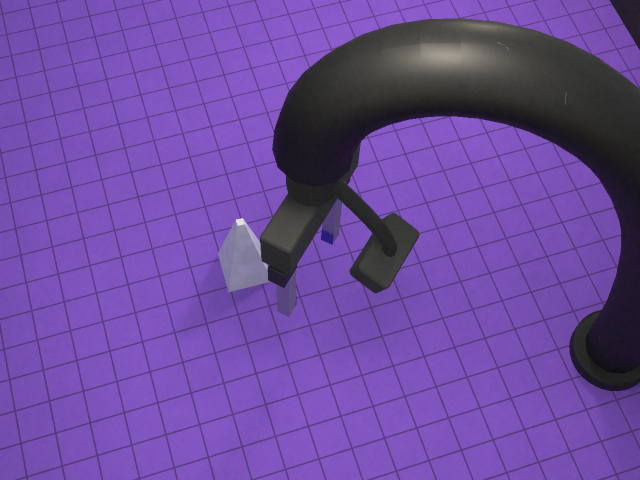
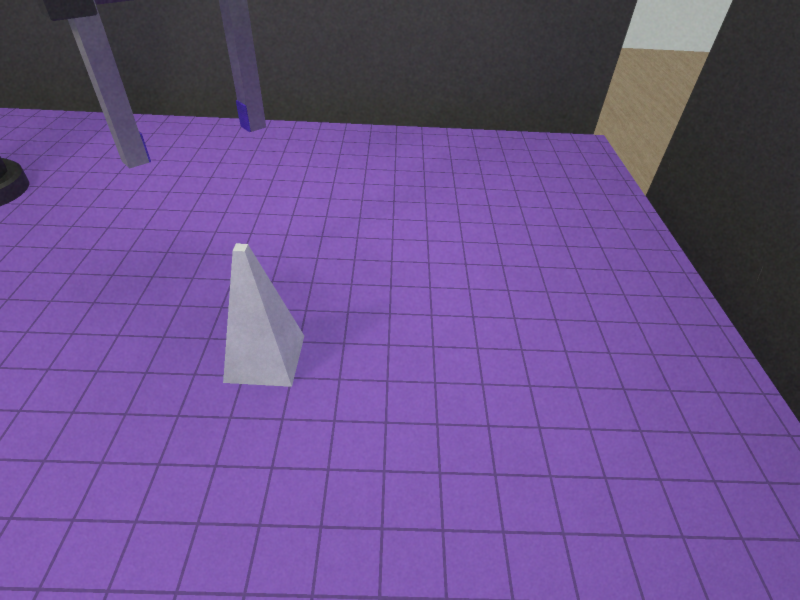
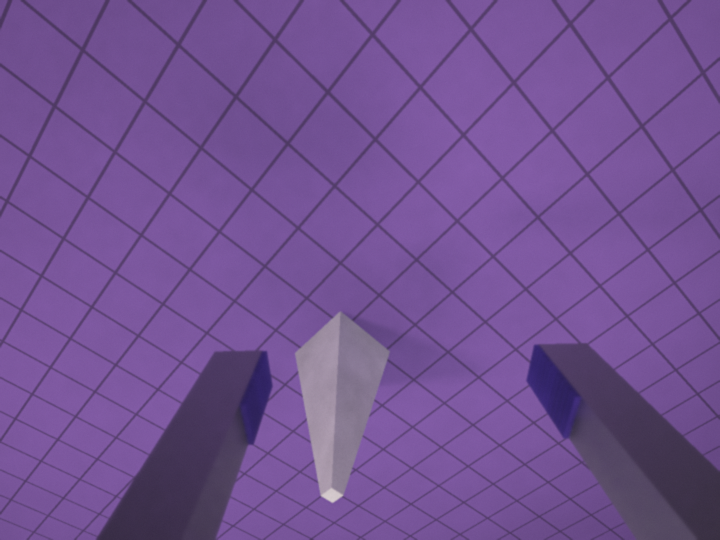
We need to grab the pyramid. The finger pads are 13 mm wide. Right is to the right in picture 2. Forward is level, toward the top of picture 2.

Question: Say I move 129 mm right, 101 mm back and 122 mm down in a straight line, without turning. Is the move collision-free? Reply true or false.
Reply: false
